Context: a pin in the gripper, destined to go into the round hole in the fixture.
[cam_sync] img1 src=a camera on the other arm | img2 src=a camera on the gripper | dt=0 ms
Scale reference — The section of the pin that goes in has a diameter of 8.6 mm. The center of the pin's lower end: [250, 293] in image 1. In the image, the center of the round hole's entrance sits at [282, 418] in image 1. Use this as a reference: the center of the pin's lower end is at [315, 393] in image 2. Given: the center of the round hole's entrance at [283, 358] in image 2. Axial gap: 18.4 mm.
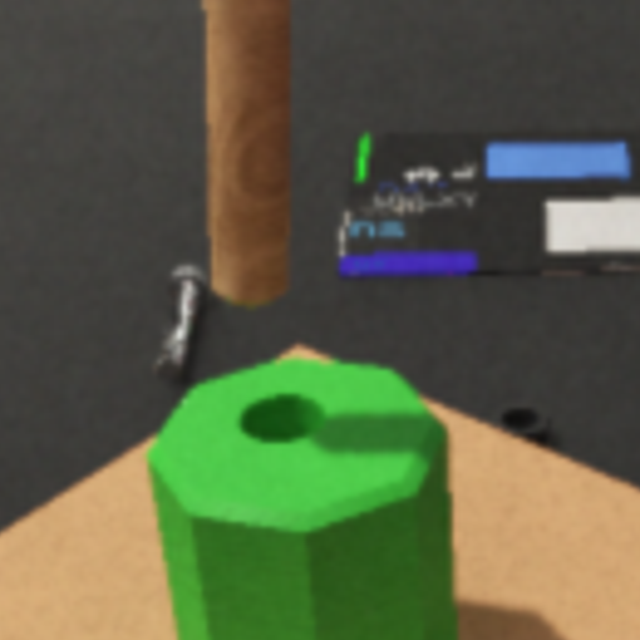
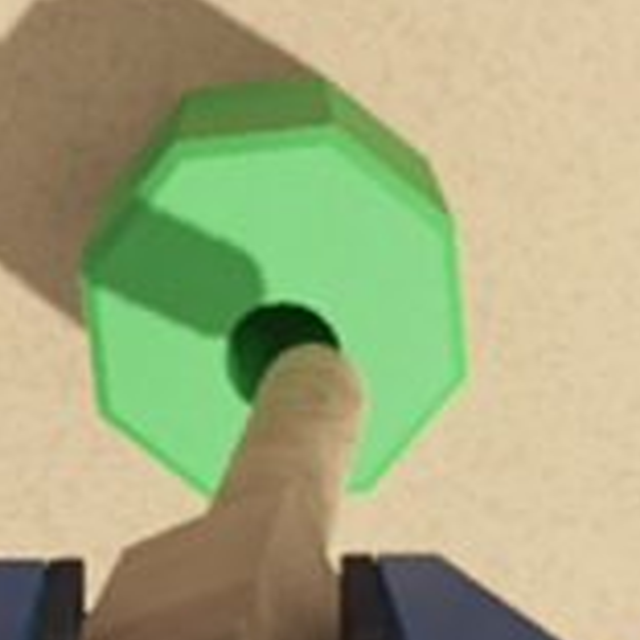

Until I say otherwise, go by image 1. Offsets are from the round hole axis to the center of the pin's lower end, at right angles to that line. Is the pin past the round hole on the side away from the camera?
No
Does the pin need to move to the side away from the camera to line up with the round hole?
Yes
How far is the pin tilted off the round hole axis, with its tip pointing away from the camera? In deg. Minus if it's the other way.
-1
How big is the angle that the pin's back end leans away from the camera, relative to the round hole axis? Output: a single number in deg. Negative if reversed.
1
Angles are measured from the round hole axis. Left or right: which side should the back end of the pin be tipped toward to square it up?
Left
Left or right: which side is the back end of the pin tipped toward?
Right
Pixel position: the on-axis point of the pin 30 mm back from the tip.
[248, 32]
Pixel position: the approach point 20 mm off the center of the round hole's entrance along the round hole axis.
[265, 270]
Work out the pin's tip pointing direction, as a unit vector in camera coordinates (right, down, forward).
[-0.07, 0.81, 0.58]
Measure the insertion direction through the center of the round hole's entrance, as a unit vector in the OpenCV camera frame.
[0.02, 0.79, 0.62]
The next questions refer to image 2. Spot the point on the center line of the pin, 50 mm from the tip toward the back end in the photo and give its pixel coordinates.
[248, 585]
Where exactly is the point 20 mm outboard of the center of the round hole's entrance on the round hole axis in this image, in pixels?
[284, 415]
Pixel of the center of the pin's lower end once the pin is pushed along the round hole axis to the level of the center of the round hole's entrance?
[311, 343]
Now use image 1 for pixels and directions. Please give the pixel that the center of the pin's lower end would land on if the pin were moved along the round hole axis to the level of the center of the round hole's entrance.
[266, 429]
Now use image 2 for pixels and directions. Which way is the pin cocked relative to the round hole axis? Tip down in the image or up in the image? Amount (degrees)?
0°
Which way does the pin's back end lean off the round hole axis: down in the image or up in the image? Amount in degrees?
0°
